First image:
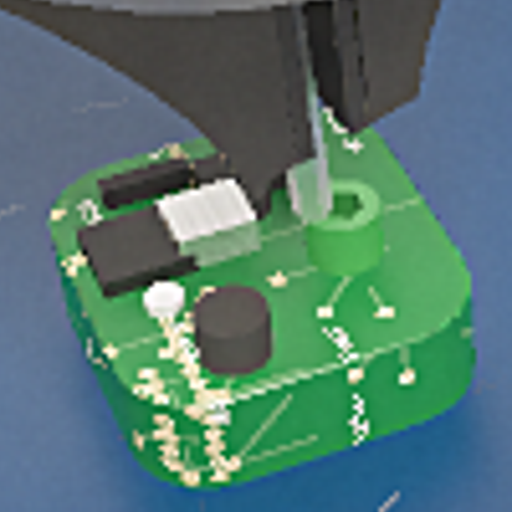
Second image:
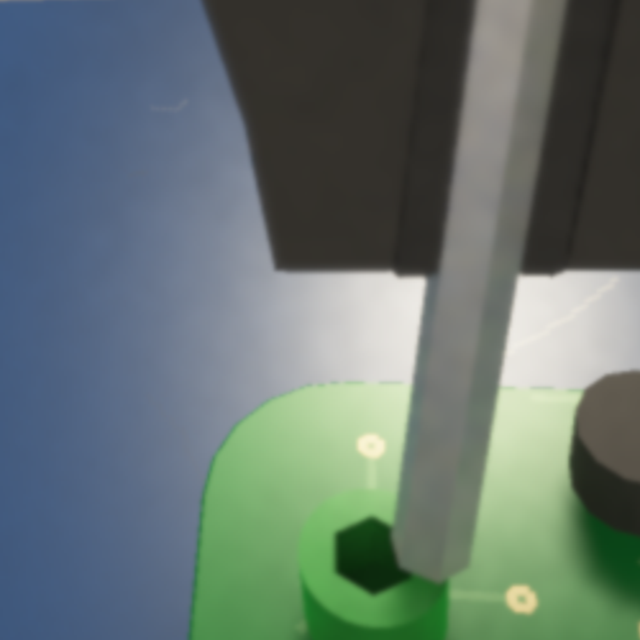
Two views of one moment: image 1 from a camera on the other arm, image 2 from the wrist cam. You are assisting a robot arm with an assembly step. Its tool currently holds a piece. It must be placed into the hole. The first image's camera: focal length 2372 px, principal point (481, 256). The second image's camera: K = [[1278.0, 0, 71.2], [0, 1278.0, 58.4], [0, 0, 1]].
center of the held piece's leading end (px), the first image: (313, 208)
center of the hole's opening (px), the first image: (341, 205)
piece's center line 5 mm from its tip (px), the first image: (308, 179)
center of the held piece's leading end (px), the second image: (429, 554)
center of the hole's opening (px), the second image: (372, 554)
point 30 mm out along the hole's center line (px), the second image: (356, 145)
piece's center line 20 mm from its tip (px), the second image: (477, 234)
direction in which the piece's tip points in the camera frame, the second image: [0.02, 0.89, 0.45]
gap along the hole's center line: 1 mm
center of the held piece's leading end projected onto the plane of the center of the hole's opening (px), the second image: (429, 560)
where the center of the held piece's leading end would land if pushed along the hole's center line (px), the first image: (314, 213)

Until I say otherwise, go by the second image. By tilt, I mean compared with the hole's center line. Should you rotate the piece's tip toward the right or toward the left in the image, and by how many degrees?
Toward the right, 6°

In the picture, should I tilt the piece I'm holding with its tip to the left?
No

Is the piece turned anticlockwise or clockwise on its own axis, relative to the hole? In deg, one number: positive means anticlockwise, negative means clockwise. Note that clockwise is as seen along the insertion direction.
10

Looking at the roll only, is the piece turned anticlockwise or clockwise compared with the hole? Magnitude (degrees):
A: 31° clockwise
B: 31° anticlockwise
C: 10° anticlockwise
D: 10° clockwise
C

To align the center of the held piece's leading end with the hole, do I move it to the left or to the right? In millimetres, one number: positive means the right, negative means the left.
-3

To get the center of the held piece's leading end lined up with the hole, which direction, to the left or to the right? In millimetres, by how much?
3 mm left

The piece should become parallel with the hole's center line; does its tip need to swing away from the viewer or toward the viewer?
away

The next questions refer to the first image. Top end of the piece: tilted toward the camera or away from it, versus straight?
Toward

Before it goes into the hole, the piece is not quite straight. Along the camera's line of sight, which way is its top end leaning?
Toward the camera
